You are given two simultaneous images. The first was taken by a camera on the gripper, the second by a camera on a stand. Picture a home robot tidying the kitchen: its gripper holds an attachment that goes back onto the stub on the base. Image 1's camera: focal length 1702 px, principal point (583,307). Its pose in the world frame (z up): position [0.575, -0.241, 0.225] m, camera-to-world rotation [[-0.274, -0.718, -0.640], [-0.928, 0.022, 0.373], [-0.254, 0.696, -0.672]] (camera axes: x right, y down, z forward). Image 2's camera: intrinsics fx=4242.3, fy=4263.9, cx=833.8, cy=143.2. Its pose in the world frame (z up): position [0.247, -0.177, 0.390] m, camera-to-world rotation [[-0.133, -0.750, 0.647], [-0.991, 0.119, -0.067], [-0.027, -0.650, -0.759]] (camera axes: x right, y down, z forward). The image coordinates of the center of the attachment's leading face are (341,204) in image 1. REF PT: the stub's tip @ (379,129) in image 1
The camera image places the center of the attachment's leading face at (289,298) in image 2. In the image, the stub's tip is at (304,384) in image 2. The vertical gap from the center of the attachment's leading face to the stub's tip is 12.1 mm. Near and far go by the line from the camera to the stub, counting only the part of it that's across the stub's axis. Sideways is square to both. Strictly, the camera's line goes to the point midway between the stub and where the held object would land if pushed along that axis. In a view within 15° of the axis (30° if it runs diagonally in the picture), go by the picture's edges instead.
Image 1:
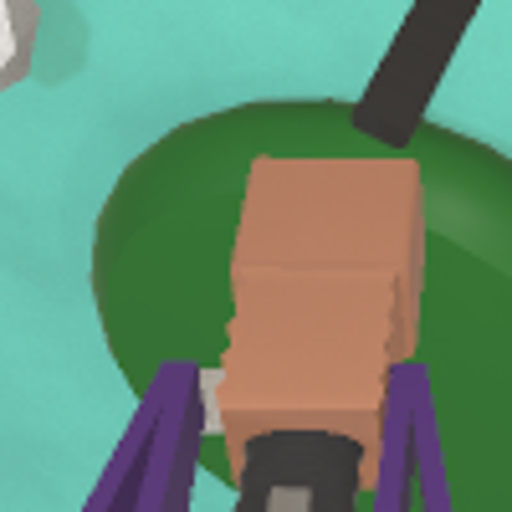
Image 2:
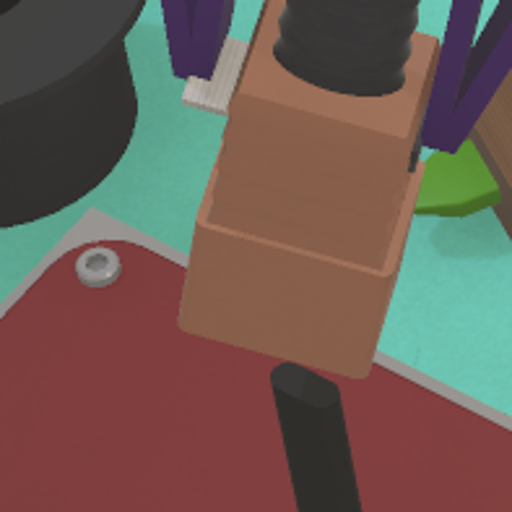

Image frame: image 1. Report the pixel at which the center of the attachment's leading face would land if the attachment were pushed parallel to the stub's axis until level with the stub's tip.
(380,129)

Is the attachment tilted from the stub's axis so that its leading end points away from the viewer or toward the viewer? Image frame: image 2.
Away

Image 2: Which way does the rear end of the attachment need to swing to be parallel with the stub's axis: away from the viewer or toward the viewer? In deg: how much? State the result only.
Away, 6°

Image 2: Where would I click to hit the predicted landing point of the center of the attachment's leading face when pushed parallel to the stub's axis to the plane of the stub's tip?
(306,384)

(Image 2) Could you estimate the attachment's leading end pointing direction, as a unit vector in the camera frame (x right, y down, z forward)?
[-0.22, 0.60, 0.77]

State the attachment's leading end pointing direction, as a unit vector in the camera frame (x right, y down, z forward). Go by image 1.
[0.00, -0.72, 0.69]

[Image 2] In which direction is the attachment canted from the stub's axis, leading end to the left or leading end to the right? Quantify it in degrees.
Left, 13°

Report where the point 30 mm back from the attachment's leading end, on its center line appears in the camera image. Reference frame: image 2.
(335,81)

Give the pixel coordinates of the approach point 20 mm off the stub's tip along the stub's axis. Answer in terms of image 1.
(312,256)

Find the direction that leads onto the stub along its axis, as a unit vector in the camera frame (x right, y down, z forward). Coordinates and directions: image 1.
[0.25, -0.70, 0.67]

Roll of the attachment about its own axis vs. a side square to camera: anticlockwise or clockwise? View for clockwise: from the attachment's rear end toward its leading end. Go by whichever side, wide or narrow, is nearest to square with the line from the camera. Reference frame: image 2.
Clockwise

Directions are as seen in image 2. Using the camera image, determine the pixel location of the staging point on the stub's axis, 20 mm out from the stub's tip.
(275,239)

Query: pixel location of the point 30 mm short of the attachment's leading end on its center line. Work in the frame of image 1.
(307,430)

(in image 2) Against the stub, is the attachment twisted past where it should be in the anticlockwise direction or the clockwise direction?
anticlockwise

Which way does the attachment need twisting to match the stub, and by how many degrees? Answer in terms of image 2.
Clockwise, 22°

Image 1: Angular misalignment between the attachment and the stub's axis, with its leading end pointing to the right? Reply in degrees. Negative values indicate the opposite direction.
-13

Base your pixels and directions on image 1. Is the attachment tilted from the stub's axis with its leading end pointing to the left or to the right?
Left
